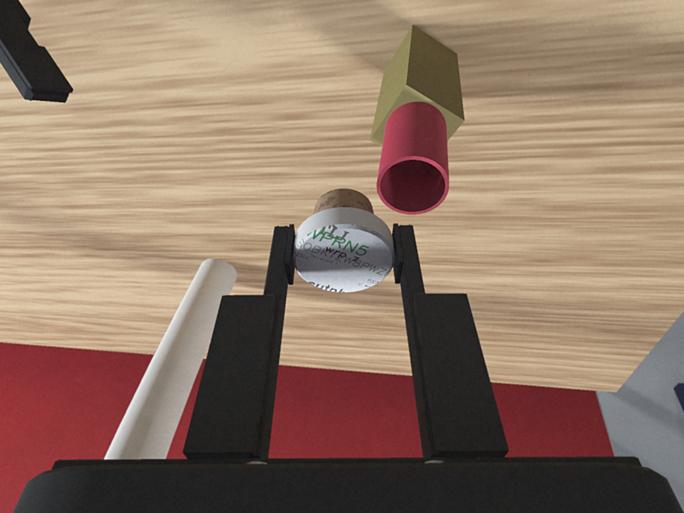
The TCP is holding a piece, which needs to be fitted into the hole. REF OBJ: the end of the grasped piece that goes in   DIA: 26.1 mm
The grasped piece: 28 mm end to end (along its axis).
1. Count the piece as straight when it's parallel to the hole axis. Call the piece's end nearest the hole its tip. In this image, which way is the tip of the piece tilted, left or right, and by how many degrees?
Left, 9 degrees

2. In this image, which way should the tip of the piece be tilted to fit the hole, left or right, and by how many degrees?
Right, 9 degrees

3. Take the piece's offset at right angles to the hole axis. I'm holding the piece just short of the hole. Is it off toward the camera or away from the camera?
It's off away from the camera.

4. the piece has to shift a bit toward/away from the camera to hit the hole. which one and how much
toward, 5.6 mm

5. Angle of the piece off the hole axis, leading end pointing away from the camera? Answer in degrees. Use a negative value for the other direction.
0

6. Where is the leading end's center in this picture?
x=343, y=211

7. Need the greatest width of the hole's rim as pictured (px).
65 px

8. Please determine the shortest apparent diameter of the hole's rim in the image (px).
52 px

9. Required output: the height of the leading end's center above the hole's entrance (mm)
14.8 mm

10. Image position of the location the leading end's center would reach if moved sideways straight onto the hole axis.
x=410, y=210

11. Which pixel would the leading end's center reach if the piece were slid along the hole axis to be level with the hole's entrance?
x=348, y=189
